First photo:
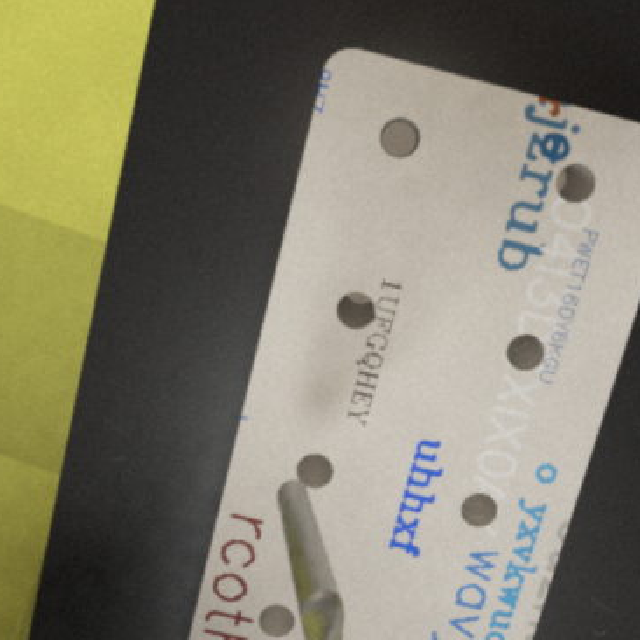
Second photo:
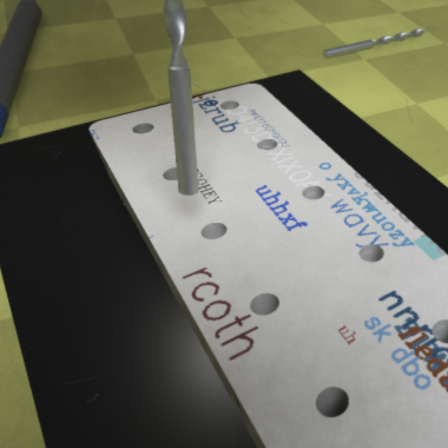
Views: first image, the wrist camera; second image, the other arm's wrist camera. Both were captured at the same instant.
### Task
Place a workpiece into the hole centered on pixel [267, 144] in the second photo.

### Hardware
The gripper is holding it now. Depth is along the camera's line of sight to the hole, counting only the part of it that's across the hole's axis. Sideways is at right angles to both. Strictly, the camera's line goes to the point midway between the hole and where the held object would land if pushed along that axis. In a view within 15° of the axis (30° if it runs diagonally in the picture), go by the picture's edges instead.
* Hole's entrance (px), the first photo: [525, 352]
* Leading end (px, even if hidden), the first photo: [291, 493]
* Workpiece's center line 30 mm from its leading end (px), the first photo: [323, 619]
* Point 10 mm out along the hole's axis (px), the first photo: [540, 375]
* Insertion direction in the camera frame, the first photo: [0.00, -0.12, 0.99]
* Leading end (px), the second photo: [188, 192]
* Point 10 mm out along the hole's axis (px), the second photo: [263, 116]
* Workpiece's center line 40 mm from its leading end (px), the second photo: [174, 12]
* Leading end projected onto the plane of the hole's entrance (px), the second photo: [200, 228]
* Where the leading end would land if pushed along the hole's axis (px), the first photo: [303, 452]
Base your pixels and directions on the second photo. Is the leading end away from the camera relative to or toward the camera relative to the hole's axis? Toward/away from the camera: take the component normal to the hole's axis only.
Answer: Toward
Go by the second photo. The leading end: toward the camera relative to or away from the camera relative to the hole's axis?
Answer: Toward
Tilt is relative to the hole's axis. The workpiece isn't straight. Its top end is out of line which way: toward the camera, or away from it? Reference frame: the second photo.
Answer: away
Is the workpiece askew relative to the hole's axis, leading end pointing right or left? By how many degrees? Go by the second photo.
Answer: Left, 10°
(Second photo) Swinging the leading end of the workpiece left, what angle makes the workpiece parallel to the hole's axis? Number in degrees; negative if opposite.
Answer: -10
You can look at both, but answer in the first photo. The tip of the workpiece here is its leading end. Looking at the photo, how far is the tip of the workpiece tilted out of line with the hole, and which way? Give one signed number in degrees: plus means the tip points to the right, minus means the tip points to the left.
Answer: -17°
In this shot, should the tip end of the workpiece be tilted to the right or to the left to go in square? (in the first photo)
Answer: It should be tilted to the right.
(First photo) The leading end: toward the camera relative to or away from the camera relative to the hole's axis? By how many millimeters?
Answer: Away, 14.8 mm
